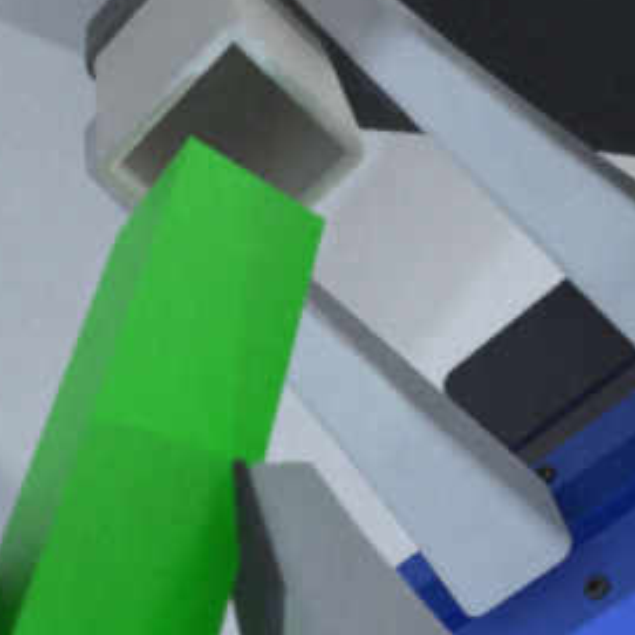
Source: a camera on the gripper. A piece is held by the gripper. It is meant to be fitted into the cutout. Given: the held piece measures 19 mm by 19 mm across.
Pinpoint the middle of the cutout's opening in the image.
x=232, y=161
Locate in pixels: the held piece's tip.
x=217, y=227
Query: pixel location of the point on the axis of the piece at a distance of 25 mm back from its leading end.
x=170, y=375
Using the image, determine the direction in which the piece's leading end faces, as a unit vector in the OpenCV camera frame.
[0.26, -0.80, 0.54]
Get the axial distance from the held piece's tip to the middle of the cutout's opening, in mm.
12.6
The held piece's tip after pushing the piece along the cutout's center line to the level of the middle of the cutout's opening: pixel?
x=209, y=183
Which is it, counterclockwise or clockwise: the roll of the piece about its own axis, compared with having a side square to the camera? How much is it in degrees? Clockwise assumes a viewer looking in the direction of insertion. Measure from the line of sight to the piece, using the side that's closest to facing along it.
18° clockwise
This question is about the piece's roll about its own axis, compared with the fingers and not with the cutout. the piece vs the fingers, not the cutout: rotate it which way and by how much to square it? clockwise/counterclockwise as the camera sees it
counterclockwise, 28°
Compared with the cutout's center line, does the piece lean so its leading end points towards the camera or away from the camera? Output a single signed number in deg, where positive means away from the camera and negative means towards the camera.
-12
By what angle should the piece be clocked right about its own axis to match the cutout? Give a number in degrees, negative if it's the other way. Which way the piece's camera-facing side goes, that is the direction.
13
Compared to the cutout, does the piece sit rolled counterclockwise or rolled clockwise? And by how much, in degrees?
13° counterclockwise
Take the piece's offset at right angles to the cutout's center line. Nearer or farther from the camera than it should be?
farther
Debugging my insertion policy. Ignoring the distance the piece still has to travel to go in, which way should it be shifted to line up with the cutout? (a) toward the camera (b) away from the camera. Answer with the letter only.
a
